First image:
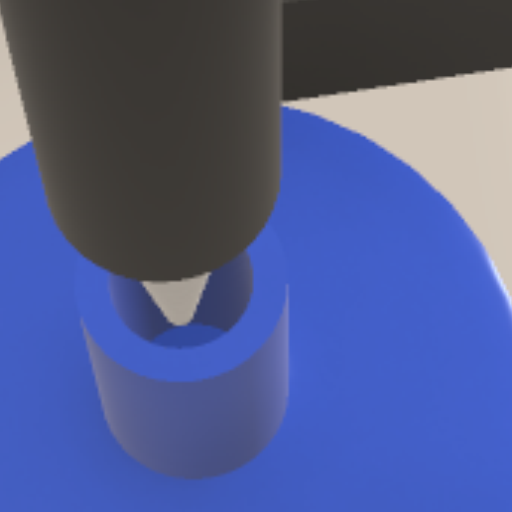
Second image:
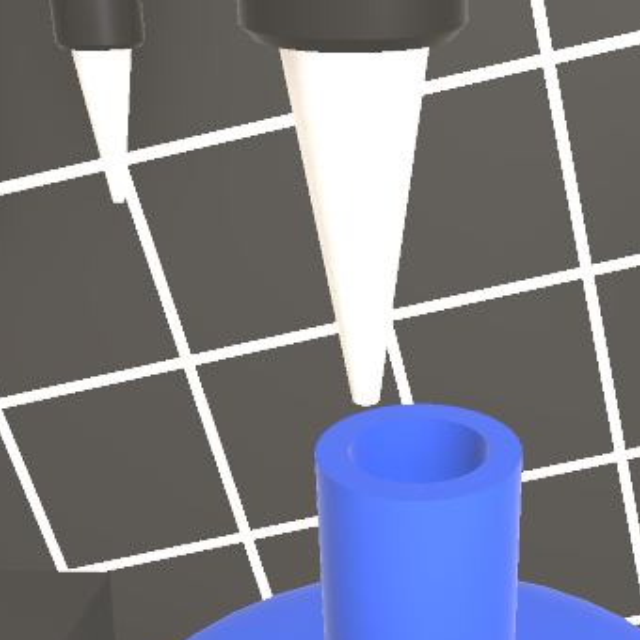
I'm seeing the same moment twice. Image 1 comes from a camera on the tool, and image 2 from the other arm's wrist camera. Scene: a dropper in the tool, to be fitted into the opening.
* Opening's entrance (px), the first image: [181, 279]
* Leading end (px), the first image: [179, 312]
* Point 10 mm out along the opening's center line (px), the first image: [175, 236]
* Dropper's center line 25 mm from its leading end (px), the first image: [165, 196]
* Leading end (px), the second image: [366, 399]
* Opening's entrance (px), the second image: [418, 448]
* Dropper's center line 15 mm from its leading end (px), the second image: [360, 223]
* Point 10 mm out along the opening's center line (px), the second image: [418, 338]
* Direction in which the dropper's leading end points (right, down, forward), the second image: [-0.01, 0.88, 0.47]
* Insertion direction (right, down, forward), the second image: [-0.01, 0.88, 0.47]
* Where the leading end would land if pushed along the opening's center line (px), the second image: [367, 447]
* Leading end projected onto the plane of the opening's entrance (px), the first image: [182, 330]

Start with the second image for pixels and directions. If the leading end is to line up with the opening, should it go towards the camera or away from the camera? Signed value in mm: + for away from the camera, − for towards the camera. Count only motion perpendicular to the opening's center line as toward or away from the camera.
-0.5

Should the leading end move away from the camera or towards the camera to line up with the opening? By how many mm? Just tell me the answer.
0.5 mm towards

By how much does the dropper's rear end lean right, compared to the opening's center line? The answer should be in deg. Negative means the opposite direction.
0

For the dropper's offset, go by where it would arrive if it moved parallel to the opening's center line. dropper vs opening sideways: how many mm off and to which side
4.3 mm, left

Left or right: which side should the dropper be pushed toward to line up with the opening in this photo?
right
